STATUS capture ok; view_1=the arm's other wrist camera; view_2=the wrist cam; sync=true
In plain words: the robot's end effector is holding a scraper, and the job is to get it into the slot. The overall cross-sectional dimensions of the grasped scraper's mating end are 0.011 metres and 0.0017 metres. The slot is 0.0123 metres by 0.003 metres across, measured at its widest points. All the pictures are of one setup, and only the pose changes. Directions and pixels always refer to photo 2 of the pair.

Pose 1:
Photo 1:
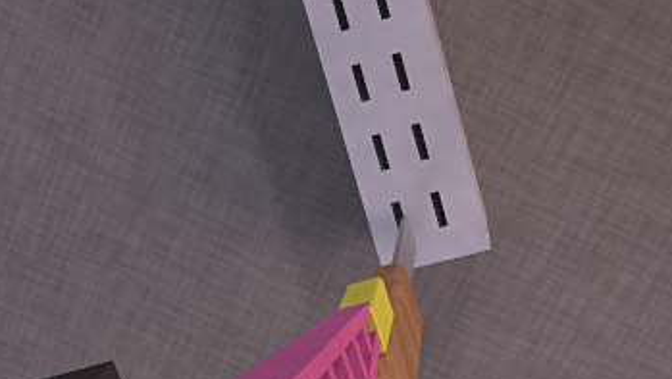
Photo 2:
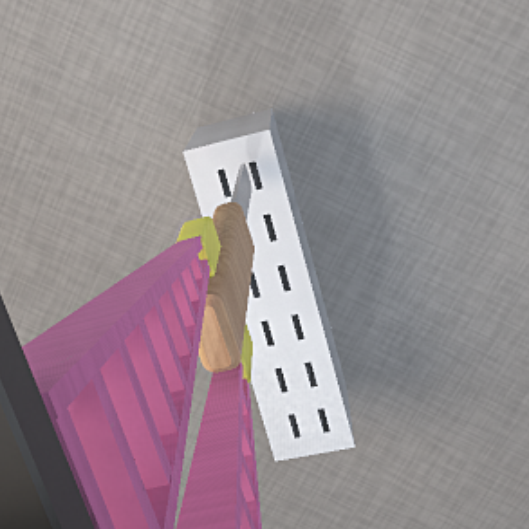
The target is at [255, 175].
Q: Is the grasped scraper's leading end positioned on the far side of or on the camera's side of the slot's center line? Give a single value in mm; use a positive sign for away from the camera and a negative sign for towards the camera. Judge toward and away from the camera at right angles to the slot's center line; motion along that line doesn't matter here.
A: -1.4
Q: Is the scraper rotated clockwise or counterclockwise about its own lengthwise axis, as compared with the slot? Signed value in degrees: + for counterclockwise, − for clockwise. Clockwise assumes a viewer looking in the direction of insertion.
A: +2
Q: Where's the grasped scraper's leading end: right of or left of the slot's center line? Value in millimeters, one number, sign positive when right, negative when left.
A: -3.8
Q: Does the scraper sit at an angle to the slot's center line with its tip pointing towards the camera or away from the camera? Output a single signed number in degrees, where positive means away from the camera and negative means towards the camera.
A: 0
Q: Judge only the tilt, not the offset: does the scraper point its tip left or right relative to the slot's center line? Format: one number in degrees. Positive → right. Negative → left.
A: 0
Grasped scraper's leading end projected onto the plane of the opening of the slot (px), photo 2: [247, 170]
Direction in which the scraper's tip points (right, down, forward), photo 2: [0.10, -0.24, 0.97]

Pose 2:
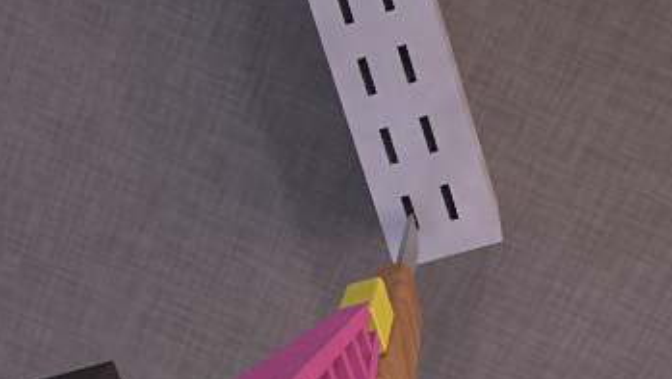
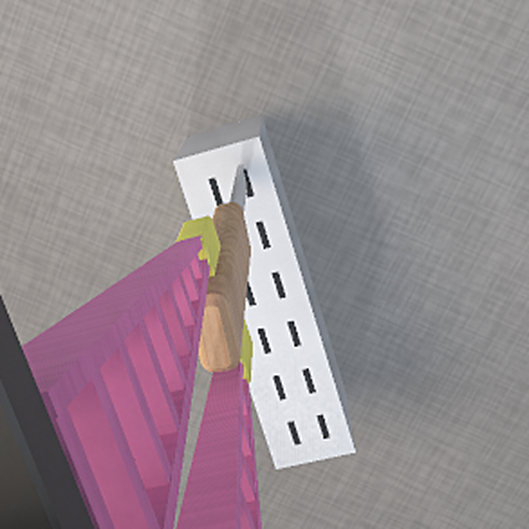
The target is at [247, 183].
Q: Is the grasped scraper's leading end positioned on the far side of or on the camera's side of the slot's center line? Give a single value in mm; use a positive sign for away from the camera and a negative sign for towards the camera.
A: -4.0
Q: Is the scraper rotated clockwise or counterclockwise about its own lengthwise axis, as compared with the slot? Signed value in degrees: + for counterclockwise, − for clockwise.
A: -5
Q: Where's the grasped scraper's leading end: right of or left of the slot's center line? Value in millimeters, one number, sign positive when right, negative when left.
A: -2.2
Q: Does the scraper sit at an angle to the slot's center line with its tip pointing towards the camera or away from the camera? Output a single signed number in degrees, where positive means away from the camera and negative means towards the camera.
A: 0
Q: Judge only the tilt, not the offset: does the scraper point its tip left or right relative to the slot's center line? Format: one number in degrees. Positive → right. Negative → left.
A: 0
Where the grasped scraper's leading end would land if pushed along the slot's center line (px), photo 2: [243, 173]
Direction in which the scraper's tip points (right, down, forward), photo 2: [0.08, -0.23, 0.97]

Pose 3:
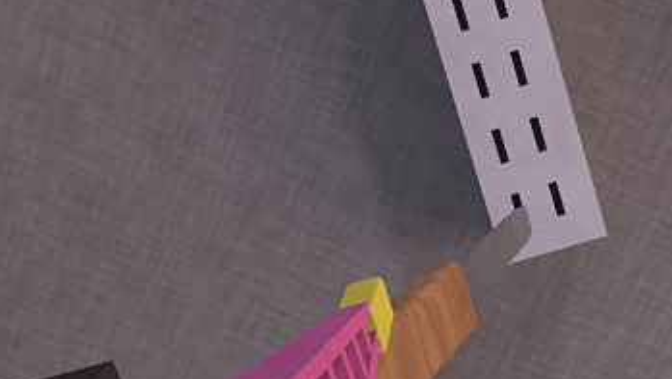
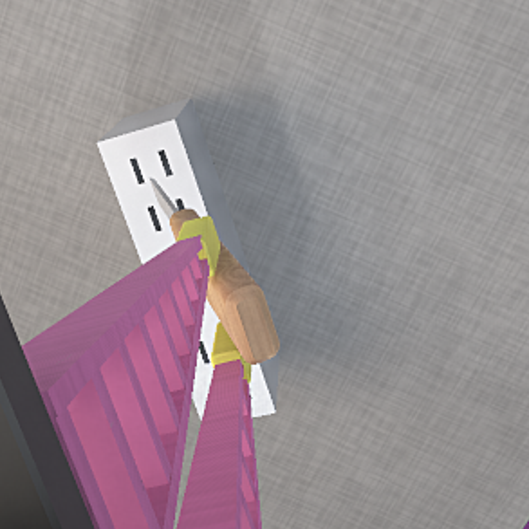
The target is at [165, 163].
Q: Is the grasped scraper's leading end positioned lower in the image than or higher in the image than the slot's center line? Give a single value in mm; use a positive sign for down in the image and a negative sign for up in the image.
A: +2.7
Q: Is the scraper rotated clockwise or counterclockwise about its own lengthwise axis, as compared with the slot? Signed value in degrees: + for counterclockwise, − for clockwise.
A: 0
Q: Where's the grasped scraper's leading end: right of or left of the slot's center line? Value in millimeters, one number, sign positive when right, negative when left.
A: -0.2
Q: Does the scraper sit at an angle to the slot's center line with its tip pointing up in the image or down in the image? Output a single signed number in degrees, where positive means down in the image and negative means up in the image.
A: +5
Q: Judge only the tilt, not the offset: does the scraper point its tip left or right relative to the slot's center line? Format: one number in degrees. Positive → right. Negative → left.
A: -21
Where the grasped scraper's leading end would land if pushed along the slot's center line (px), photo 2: [165, 169]
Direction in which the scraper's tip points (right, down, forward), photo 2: [-0.25, -0.18, 0.95]

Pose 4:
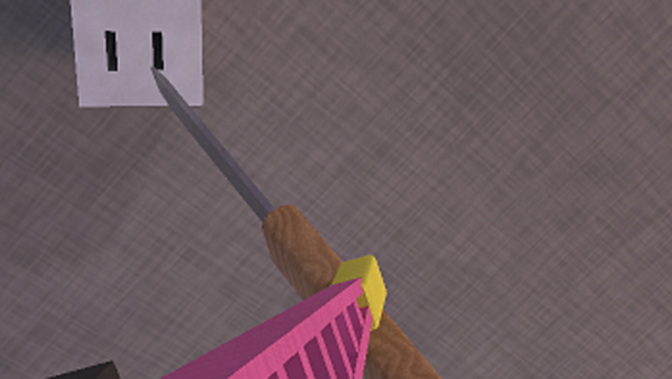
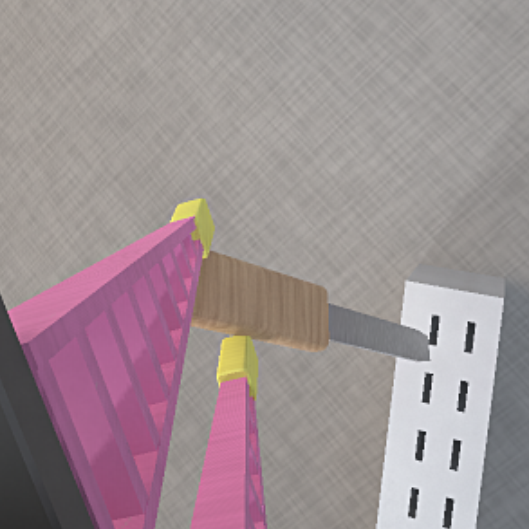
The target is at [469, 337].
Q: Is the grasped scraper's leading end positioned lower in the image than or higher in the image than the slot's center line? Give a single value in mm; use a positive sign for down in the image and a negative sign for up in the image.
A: -1.1
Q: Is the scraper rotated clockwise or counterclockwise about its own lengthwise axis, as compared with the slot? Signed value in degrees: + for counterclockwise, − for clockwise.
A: +18
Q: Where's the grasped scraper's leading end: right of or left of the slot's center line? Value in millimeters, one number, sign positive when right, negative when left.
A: -13.0
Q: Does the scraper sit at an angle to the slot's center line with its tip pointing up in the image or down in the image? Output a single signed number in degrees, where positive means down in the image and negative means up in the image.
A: +18
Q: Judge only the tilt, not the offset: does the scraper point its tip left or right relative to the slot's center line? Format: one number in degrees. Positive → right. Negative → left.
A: +22
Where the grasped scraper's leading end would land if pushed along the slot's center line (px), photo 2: [435, 331]
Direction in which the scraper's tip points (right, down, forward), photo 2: [0.69, 0.32, 0.66]

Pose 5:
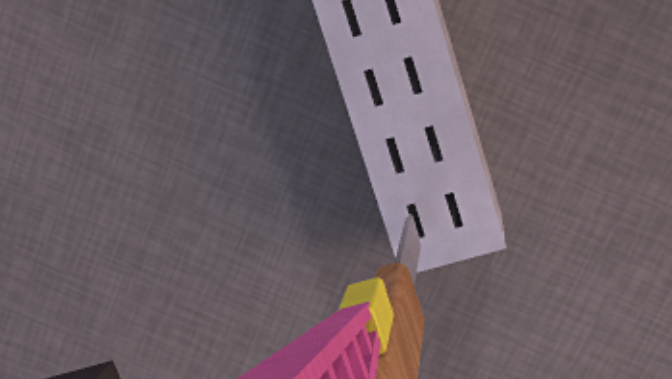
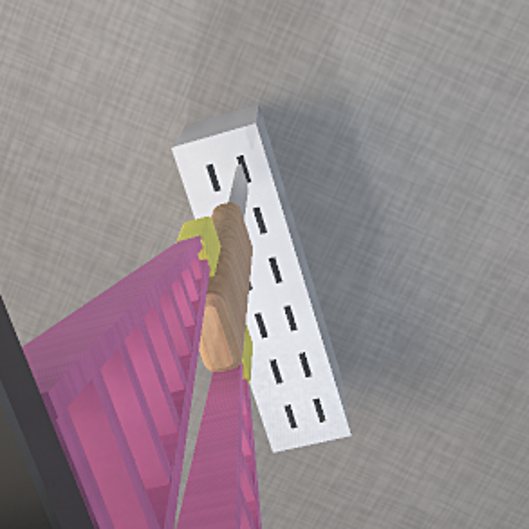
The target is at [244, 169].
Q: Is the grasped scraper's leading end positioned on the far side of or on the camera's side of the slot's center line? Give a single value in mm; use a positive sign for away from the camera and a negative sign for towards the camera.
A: 0.0
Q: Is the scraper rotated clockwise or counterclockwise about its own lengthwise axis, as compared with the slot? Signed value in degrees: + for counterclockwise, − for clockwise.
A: 0
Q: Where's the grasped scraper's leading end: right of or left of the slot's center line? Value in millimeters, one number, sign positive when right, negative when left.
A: 0.0
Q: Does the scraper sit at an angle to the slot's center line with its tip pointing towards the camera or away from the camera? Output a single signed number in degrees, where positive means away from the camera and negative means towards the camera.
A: 0
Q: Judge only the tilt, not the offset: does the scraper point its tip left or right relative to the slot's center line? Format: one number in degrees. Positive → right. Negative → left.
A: 0
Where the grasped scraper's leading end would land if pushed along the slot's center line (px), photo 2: [244, 169]
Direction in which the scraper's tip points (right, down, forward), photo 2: [0.08, -0.23, 0.97]
